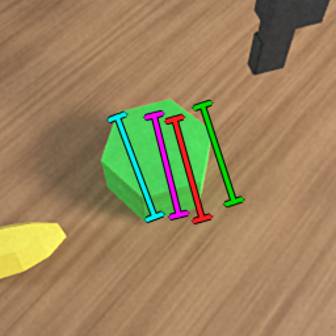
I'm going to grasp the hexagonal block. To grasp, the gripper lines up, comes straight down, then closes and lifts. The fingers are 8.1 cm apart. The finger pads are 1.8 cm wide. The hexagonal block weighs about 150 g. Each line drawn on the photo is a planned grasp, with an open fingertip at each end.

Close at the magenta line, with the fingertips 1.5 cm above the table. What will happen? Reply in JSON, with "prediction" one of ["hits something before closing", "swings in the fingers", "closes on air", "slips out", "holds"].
{"prediction": "holds"}
